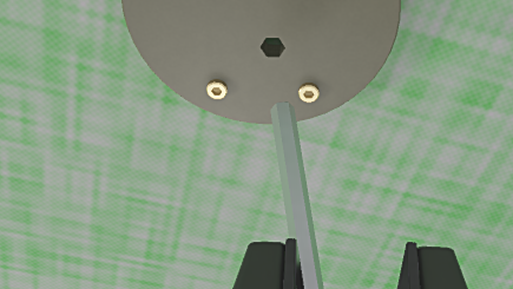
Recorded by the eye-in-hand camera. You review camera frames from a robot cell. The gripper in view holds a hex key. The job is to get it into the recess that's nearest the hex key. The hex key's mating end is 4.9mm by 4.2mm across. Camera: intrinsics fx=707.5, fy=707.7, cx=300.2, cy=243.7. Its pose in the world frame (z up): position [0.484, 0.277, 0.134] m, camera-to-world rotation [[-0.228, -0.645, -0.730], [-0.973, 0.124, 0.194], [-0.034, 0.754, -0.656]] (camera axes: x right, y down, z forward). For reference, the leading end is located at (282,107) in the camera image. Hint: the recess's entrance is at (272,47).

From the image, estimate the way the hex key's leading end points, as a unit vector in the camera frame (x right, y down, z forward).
[-0.14, -0.91, 0.40]
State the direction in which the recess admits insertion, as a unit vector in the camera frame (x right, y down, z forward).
[0.03, -0.75, 0.66]
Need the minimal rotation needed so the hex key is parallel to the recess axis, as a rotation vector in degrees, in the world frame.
[-6, 19, 0]
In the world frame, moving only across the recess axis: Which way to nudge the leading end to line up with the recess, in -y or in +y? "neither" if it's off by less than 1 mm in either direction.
+y
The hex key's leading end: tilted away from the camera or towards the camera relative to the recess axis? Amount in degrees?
16° towards
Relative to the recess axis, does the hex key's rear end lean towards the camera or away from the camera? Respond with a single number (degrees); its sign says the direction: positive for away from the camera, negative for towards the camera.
+16
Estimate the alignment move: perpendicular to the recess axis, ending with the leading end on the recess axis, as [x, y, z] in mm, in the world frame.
[5.8, 1.3, 0.0]
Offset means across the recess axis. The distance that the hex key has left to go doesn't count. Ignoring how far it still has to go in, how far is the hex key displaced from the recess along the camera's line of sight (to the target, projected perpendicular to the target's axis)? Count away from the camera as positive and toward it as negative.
+5.0 mm
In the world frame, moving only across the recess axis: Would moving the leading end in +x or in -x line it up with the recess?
+x
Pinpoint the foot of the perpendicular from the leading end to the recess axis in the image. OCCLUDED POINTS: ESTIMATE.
(268,85)
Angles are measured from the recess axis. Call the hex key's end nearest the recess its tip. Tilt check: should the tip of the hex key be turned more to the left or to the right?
right
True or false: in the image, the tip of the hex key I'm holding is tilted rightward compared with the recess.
False
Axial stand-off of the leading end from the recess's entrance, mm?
13.1 mm
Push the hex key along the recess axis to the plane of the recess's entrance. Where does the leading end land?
(285,69)
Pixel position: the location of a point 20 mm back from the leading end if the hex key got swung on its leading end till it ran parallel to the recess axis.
(276,175)
